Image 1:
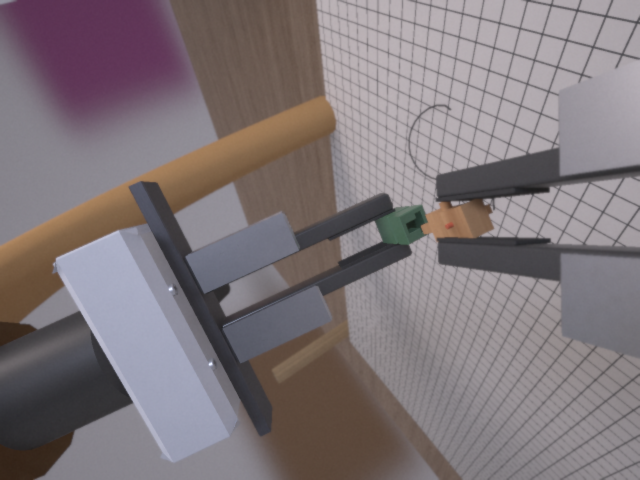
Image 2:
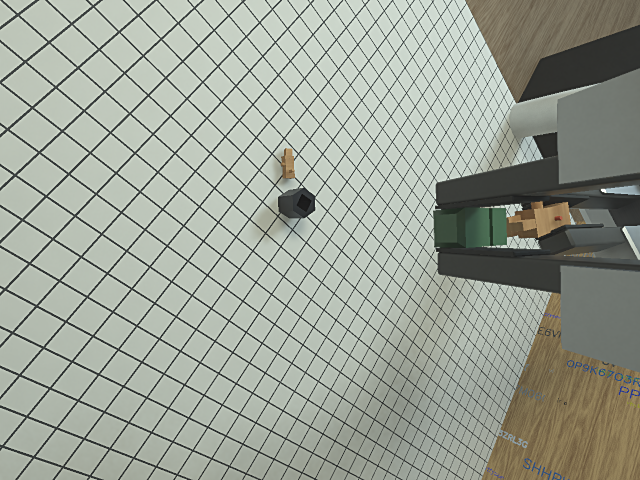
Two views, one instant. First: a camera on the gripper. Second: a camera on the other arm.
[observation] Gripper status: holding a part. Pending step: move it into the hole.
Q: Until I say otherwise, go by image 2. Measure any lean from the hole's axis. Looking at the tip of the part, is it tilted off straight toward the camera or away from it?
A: Away

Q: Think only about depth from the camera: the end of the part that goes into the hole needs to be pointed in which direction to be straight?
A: Toward the camera

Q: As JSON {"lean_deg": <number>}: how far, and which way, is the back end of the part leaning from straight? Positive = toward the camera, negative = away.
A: {"lean_deg": 4}

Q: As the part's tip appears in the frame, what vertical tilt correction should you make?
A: Tip tilted up

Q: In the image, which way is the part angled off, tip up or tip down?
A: Tip down

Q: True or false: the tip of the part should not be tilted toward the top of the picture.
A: False

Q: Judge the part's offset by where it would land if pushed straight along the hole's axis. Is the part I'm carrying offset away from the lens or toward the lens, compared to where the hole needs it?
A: It's offset toward the lens.

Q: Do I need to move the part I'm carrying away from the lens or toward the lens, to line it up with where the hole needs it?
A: I need to move it away from the lens.
